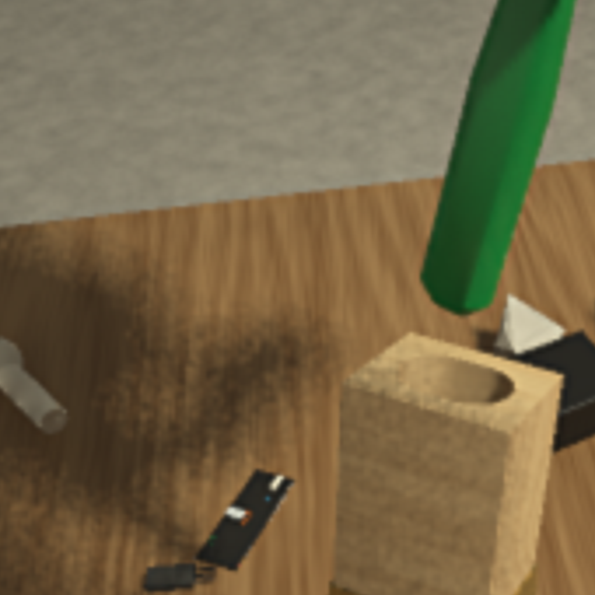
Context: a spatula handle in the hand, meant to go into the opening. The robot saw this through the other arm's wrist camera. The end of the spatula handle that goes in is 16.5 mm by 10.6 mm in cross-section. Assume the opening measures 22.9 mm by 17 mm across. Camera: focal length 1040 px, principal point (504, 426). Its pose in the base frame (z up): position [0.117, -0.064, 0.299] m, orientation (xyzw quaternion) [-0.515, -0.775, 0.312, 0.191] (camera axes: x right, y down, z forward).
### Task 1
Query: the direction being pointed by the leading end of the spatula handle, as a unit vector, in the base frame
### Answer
[0.20, -0.22, -0.95]

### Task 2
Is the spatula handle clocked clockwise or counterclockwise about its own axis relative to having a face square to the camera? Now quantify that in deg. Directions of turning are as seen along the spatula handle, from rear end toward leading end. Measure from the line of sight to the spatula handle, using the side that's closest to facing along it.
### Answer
20 degrees clockwise

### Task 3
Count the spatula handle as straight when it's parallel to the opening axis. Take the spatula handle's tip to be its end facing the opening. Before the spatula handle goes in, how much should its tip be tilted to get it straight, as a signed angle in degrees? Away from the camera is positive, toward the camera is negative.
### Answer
-12°

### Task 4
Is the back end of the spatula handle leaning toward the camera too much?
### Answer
Yes

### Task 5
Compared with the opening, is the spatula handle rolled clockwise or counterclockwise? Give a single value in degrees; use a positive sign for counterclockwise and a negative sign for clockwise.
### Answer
-2

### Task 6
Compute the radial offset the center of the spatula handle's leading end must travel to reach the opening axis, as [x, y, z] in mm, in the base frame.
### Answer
[25.4, 13.6, 9.1]

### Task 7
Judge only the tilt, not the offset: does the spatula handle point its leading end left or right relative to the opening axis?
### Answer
Left

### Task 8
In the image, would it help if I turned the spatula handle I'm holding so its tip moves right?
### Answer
Yes

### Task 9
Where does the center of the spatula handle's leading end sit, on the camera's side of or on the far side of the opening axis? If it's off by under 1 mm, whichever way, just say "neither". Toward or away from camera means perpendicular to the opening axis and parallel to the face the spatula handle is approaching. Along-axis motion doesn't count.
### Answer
Far side

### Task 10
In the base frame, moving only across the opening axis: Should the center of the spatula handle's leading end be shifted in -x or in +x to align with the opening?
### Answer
+x

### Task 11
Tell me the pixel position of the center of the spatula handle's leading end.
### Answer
(451, 303)

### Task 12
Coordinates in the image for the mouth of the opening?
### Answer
(455, 379)

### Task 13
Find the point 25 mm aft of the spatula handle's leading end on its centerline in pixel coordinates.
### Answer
(480, 201)

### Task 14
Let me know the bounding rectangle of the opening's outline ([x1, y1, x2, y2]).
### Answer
[396, 355, 514, 404]

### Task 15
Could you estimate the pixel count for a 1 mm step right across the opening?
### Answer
5.3

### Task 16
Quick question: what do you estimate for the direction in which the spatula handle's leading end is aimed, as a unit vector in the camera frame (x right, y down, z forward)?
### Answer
[-0.26, 0.73, 0.64]

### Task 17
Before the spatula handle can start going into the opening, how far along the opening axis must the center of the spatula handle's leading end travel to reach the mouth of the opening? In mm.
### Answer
3 mm

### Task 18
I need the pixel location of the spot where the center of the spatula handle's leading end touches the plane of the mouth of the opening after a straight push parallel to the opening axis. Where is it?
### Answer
(450, 315)

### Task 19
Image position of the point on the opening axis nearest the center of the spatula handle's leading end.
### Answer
(456, 366)

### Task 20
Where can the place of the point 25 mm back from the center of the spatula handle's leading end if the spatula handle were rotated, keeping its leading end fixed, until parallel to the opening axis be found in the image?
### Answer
(462, 187)

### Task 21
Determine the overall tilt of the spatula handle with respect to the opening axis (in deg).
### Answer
15
